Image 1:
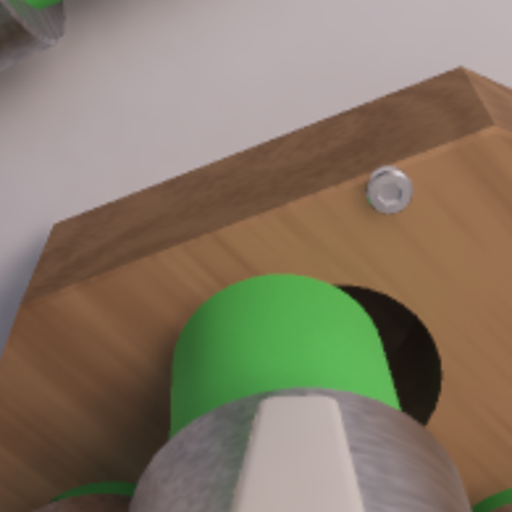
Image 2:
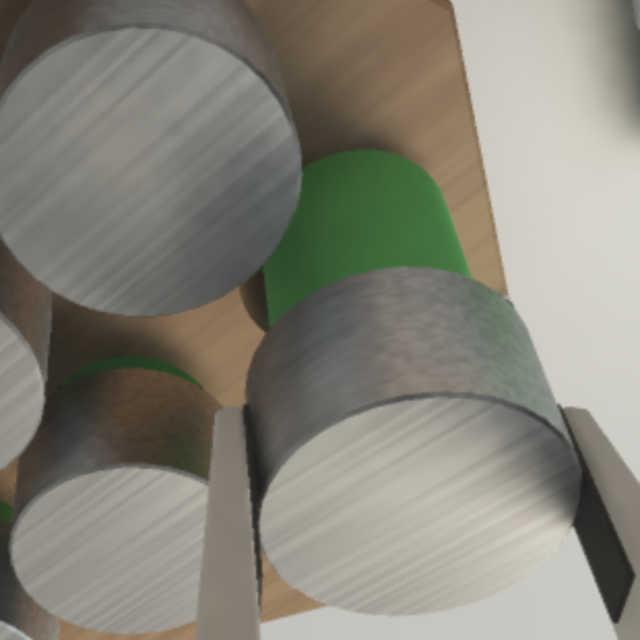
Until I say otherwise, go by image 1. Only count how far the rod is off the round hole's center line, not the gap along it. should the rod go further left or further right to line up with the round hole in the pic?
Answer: further right
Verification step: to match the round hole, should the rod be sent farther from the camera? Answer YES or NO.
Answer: YES
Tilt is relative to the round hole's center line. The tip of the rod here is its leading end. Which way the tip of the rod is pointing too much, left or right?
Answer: It points too much to the left.
